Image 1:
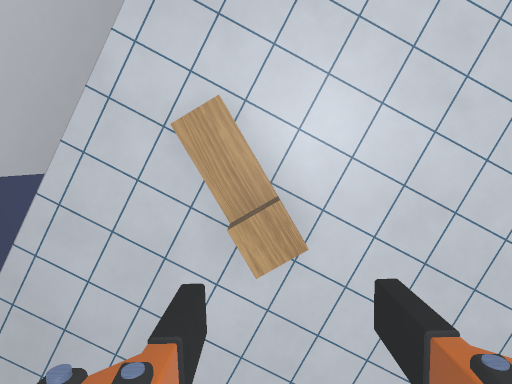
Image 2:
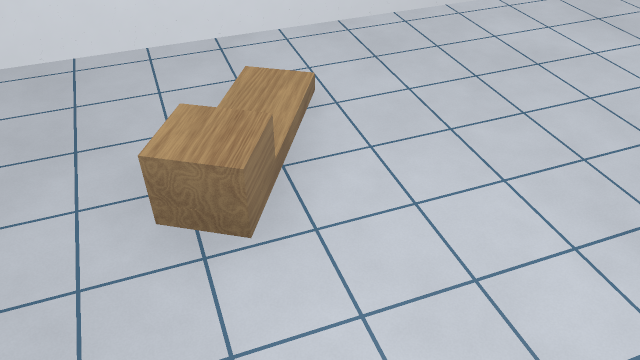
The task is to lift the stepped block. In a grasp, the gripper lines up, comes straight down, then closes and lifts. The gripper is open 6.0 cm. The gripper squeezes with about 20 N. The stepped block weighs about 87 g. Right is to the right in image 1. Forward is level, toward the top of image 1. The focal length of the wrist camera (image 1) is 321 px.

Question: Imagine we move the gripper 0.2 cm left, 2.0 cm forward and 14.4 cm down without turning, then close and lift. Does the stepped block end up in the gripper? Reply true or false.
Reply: false

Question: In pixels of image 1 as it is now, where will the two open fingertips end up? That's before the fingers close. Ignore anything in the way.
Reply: [232, 201] and [307, 199]

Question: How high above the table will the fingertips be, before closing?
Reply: 2.9 cm

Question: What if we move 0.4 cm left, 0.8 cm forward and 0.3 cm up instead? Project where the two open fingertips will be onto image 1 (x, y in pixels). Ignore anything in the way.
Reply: [194, 292] and [367, 287]

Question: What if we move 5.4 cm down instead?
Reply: [222, 261] and [336, 258]

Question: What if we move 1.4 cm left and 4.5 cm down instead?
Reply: [193, 266] and [313, 263]

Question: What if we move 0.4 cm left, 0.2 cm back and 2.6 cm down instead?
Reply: [206, 286] and [343, 283]

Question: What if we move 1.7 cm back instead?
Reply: [207, 354] and [371, 351]
